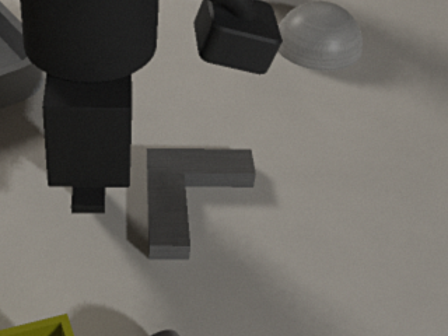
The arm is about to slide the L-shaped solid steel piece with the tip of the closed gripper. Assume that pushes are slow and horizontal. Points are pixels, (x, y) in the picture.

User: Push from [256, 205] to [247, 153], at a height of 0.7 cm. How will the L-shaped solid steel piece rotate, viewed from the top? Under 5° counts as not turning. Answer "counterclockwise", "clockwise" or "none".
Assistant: counterclockwise
